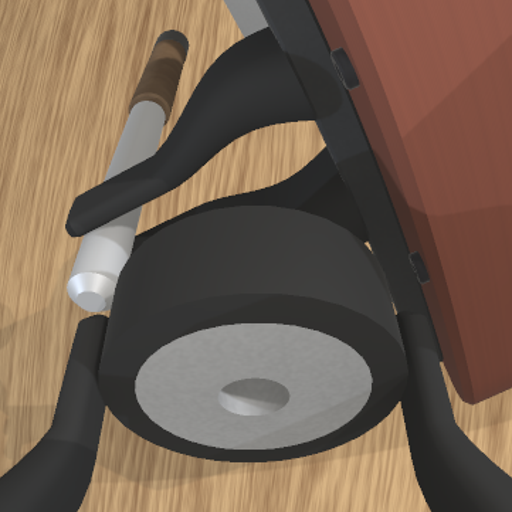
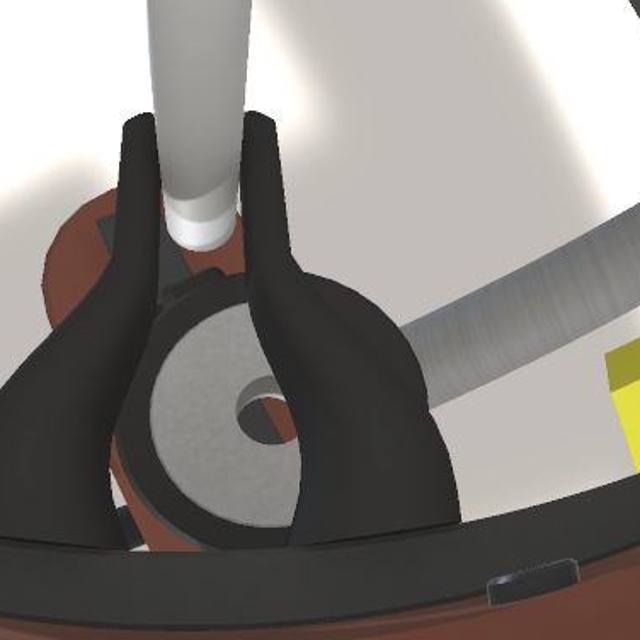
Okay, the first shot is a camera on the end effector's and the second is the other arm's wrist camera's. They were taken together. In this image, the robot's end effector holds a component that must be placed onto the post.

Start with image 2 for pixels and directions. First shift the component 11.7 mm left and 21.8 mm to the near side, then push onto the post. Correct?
Not yet. That move goes the wrong way. Tilt the component's rear end 2 degrees left, pivoting on its leading end. Shift the component 11.7 mm left and 21.8 mm to the far side. Then push it straight on.
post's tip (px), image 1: (90, 301)
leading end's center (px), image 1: (251, 310)
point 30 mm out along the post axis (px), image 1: (46, 479)
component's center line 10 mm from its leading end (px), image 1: (253, 368)
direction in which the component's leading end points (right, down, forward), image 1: [0.01, -0.68, 0.73]
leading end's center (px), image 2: (273, 409)
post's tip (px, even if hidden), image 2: (201, 227)
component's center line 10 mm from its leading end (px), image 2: (269, 421)
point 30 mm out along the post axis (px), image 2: (202, 303)
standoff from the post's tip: 4.0 mm
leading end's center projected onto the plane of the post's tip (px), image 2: (276, 403)
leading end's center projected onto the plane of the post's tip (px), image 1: (251, 289)
